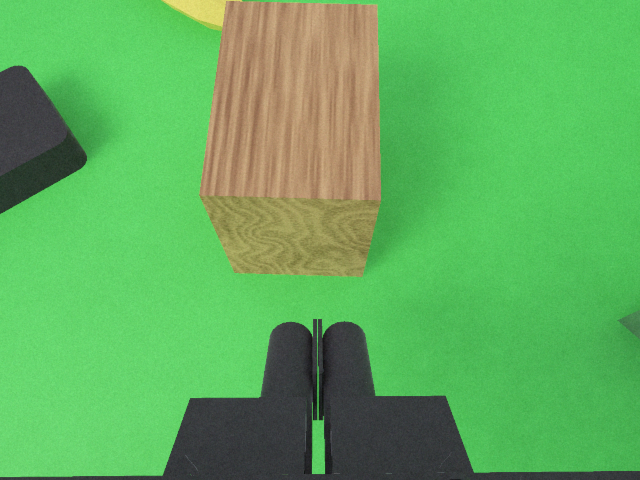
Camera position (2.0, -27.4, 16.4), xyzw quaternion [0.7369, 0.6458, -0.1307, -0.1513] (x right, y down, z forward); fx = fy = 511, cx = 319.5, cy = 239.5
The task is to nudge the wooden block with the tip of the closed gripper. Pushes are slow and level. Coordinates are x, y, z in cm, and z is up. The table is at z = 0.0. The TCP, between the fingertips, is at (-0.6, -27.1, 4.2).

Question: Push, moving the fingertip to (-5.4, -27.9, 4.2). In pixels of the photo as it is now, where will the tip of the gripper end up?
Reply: (265, 171)

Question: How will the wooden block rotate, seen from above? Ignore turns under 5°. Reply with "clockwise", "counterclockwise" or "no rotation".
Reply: clockwise
